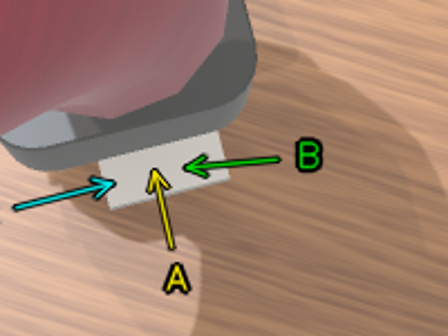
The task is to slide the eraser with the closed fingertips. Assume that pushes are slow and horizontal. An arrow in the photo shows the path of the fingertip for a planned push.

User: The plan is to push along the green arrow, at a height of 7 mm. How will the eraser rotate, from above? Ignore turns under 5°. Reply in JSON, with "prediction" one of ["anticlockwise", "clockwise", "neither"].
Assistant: {"prediction": "neither"}
